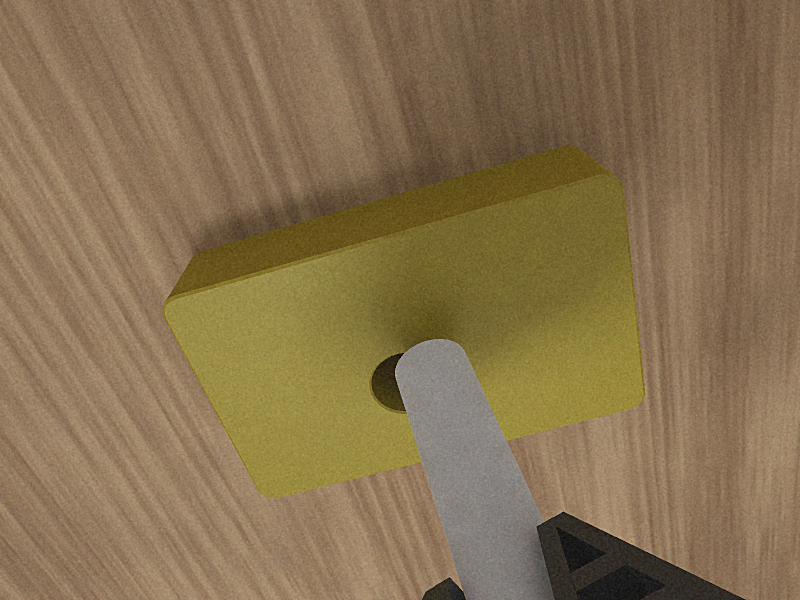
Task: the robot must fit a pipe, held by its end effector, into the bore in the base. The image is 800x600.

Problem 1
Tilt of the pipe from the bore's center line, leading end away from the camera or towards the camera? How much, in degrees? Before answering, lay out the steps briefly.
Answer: Leading end at [431, 367]
30 mm back along its center line: [477, 486]
If it were straight, that would be at [449, 469]
The difference has a component of 24.5 px away from the camera
At about 4.39 px/mm, that's 24.5 / 4.39 = 5.6 mm
Its tail end leans asin(5.6 / 30) = 11° that way, so its leading end points towards the camera
So: 11 deg towards

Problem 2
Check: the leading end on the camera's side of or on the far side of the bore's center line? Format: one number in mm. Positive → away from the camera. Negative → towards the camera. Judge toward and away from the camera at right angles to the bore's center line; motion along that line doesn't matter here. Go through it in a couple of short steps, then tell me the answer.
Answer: Leading end at [431, 367], bore at [407, 383]
Gap along the axis ≈ 8.4 mm
Pushed straight in, it lands at [427, 346]
Its miss has a component of 34.6 px towards the camera
Scale that way ≈ 3.69 px/mm
Offset = 34.6 / 3.69 = 9.4 mm
So: -9.4

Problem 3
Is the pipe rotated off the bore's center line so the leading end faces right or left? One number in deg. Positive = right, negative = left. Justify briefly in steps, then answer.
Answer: Leading end at [431, 367]
30 mm back along its center line: [477, 486]
If it were straight, that would be at [449, 469]
The difference has a component of 26.9 px right
At about 5.95 px/mm, that's 26.9 / 5.95 = 4.5 mm
Its tail end leans asin(4.5 / 30) = 9° that way, so its leading end points left
So: -9
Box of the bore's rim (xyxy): [371, 354, 442, 412]
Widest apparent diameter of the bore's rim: 71 px
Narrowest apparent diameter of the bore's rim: 58 px
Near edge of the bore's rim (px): [402, 354]
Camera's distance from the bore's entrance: 13.9 cm
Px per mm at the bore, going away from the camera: 3.6
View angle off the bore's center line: 36 deg
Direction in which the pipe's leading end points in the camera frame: [-0.23, -0.60, 0.77]
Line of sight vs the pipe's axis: 46 deg
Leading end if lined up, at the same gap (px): [409, 406]
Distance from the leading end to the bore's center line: 11.0 mm
